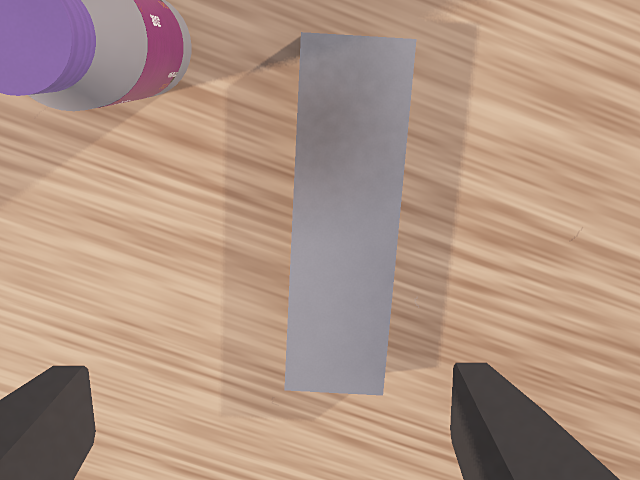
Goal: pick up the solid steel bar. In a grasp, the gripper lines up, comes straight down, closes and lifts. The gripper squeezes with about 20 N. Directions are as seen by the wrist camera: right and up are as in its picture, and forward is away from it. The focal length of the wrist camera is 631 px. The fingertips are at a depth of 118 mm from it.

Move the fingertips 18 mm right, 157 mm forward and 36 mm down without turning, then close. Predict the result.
It swings in the fingers, since they grip too far from its center of mass.

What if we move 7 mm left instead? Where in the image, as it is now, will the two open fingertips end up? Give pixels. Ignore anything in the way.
[56, 400] and [414, 397]

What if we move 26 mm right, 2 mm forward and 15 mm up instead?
[232, 320] and [585, 318]

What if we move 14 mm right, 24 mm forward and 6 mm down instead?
[194, 398] and [492, 396]

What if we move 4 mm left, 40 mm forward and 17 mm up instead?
[132, 292] and [400, 290]

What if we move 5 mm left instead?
[65, 400] and [424, 398]
